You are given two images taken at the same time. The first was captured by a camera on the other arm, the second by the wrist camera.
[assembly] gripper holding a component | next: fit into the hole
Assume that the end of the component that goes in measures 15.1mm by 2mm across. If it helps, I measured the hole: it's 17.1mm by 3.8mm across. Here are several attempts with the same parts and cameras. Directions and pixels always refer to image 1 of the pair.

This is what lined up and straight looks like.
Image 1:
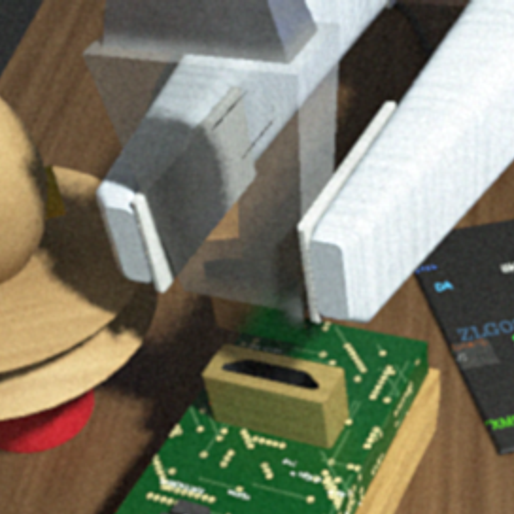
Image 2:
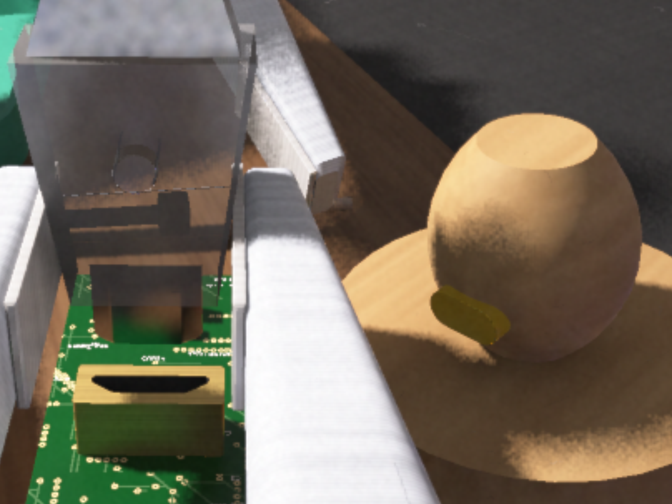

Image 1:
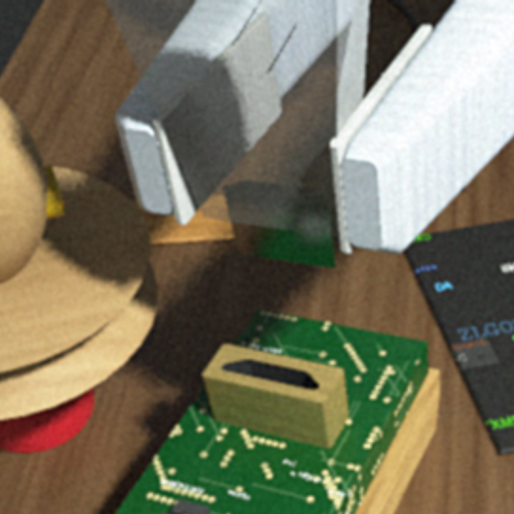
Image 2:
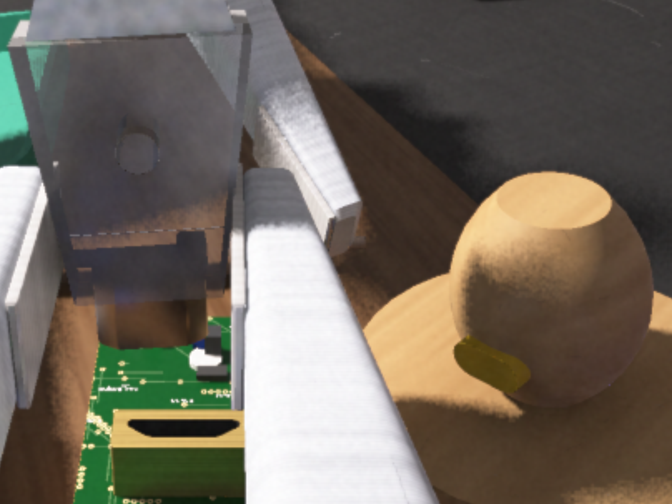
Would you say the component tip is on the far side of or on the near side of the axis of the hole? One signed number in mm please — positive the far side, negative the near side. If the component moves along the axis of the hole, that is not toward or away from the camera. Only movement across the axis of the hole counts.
1.9
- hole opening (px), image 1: (272, 372)
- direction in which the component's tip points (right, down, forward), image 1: [0.14, 0.55, 0.83]

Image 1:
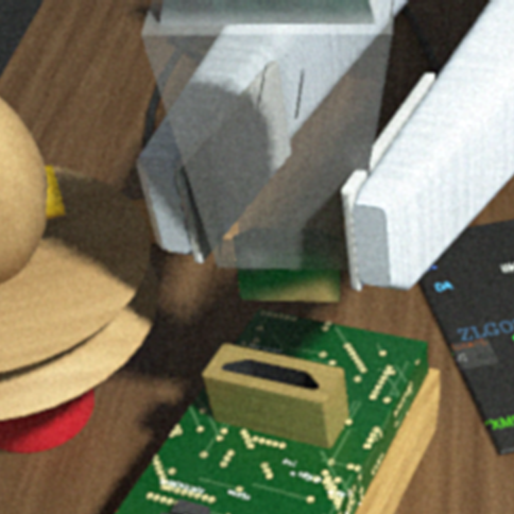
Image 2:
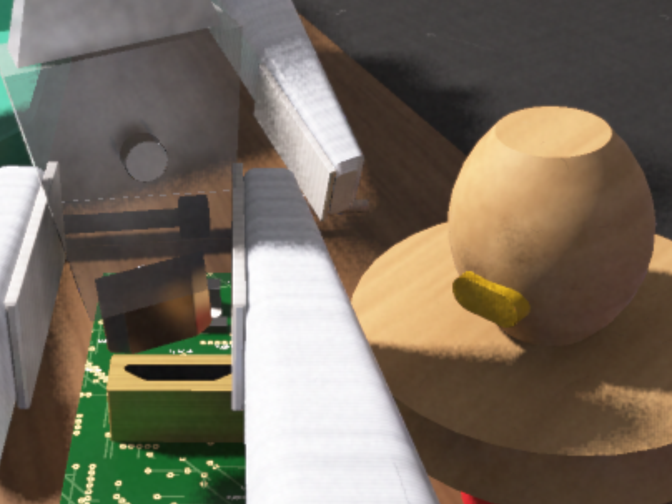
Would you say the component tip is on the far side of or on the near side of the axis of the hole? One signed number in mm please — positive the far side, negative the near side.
4.2
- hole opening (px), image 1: (272, 372)
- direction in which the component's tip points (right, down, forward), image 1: [0.06, 0.58, 0.81]

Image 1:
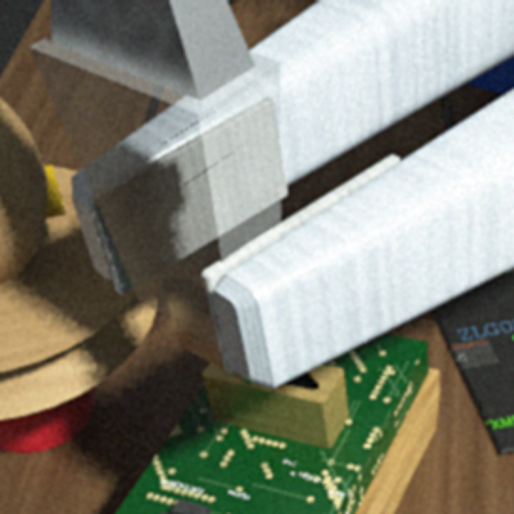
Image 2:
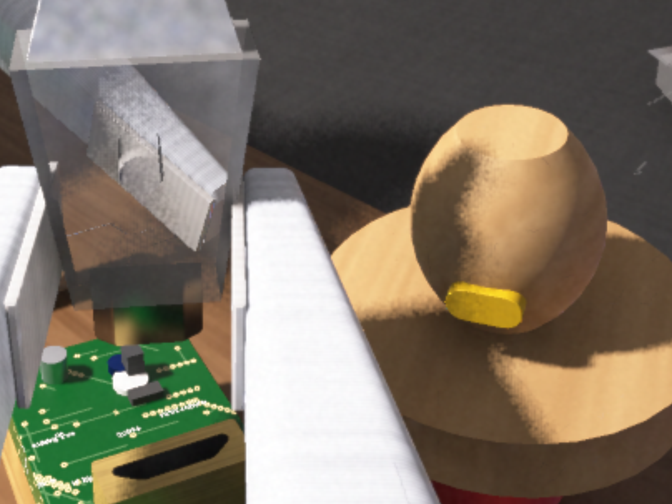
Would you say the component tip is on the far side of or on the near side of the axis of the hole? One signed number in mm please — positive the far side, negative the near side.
-8.7
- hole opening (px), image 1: (272, 372)
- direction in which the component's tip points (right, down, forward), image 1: [0.12, 0.64, 0.76]

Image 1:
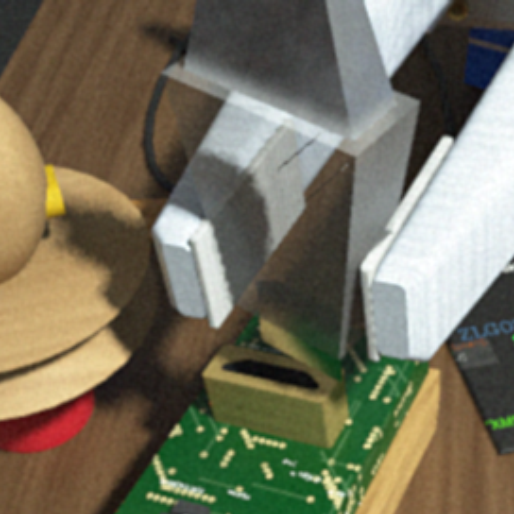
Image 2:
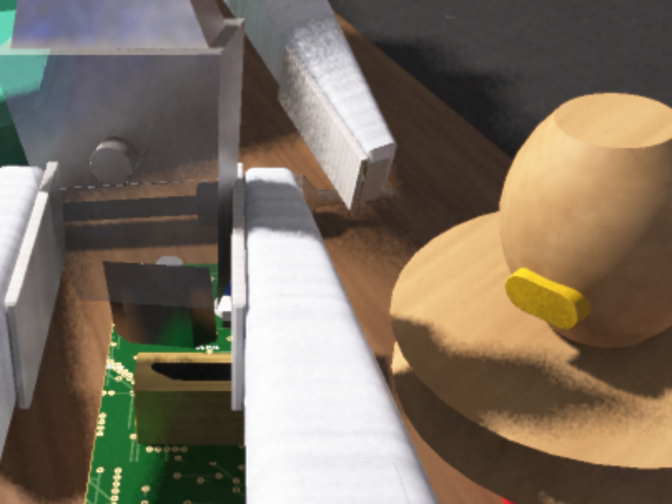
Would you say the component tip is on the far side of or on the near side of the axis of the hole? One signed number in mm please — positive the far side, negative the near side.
-3.6
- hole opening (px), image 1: (272, 372)
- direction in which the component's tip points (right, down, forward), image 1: [0.06, 0.57, 0.82]

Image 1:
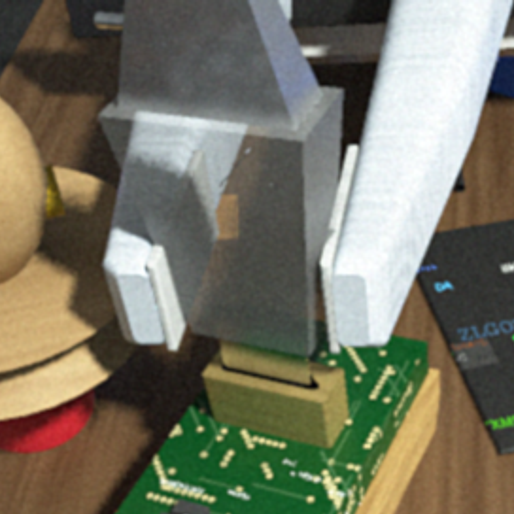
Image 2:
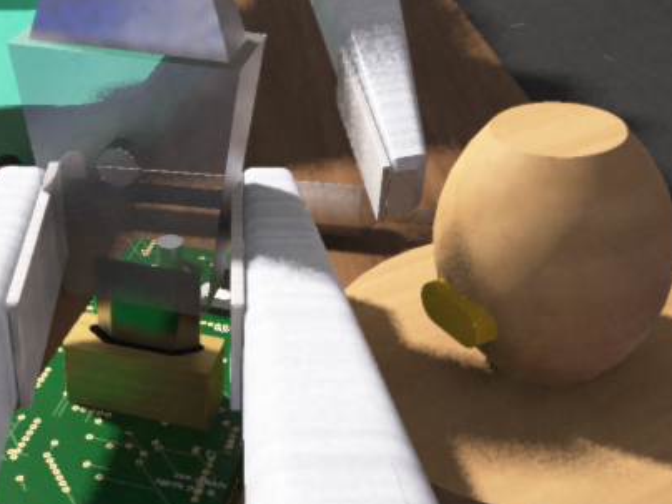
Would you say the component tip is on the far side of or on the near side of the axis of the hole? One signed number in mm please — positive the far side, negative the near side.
0.1
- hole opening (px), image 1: (272, 372)
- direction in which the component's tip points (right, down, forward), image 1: [0.13, 0.64, 0.76]
